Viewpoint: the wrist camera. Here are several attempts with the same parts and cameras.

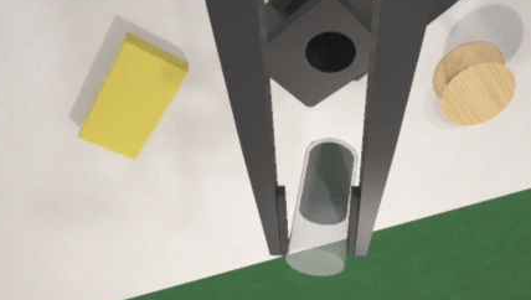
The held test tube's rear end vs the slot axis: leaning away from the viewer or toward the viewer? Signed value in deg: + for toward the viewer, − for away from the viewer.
-2.0
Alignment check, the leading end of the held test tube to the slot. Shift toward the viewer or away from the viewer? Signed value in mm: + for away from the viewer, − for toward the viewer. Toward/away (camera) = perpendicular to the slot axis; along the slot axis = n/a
-5.0
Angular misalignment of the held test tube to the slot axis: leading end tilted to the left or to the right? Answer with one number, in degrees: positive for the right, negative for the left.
7.8
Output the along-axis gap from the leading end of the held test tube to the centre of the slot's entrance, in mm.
46.8

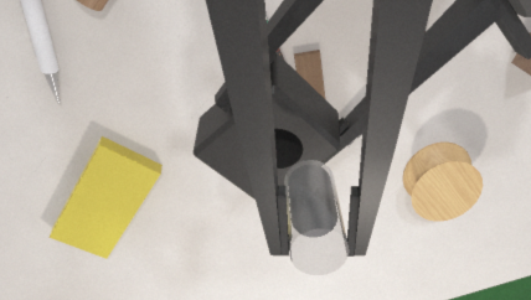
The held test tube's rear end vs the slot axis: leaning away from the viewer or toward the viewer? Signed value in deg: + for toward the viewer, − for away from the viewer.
11.2
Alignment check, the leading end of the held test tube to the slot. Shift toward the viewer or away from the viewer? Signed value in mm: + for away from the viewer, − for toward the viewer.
-3.1
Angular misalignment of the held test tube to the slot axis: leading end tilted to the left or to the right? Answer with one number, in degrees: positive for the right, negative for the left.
-3.4
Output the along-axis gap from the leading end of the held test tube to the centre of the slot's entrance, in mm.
14.5

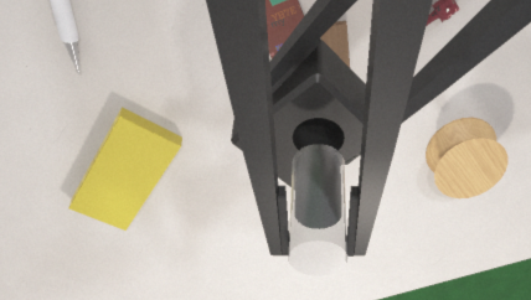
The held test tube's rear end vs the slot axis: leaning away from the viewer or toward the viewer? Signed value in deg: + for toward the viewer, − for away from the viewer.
0.0
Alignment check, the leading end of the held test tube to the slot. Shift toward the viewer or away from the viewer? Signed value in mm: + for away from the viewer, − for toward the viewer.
0.0
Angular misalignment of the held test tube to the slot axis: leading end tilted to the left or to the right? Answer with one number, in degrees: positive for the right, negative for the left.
0.0
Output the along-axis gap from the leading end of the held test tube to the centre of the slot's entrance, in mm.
12.7

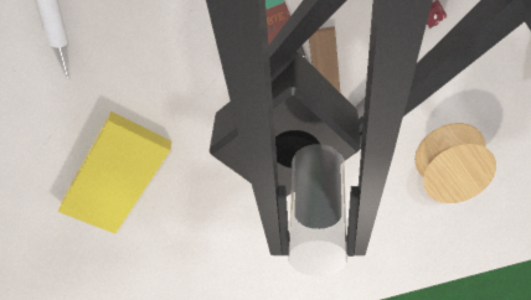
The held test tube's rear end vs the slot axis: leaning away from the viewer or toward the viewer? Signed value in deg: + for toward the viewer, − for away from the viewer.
0.0
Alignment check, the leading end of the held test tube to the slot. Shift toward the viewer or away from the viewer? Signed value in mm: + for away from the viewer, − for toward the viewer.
4.1
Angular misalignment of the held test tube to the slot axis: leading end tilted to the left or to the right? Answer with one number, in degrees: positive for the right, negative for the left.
0.0
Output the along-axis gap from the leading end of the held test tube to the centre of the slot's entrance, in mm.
10.4

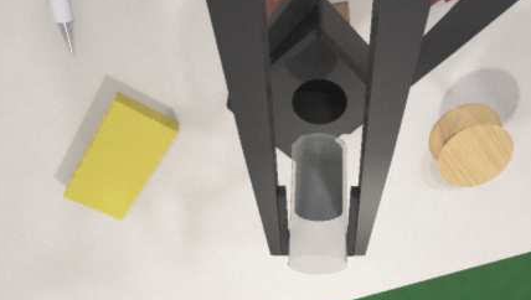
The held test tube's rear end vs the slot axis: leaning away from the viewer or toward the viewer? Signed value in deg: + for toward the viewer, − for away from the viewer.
-16.3
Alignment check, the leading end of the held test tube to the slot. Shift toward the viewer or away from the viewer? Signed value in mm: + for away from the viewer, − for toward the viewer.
-6.2
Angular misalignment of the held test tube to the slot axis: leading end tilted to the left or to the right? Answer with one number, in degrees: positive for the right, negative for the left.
0.7
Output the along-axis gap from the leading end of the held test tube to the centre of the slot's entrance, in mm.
15.7

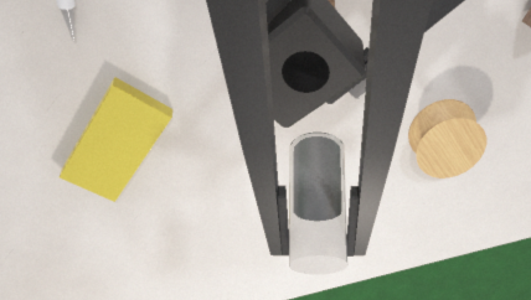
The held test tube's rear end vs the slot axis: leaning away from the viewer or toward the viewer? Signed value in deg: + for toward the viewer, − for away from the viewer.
-17.5
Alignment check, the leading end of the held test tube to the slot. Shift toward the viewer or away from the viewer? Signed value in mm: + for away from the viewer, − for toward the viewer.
6.4
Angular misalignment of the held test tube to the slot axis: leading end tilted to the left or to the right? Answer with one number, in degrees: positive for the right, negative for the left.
-1.2
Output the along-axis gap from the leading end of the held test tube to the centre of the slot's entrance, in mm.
51.5

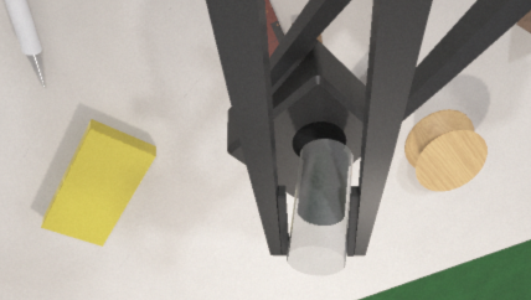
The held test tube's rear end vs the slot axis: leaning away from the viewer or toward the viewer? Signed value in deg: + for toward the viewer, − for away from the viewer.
-5.4
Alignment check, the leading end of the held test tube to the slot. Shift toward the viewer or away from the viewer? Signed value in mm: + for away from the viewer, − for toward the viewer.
-1.5
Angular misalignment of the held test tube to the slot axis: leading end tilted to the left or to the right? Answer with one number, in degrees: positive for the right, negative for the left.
10.2
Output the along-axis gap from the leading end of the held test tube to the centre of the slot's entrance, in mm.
5.3

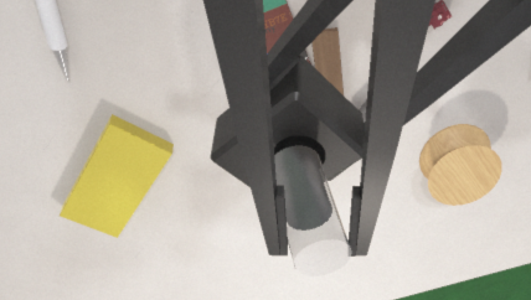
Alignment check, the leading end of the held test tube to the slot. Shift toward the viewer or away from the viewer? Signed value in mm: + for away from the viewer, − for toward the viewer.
1.0
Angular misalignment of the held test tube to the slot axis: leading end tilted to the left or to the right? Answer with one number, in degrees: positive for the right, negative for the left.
-13.7
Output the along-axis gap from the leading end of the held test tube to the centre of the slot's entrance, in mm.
5.4
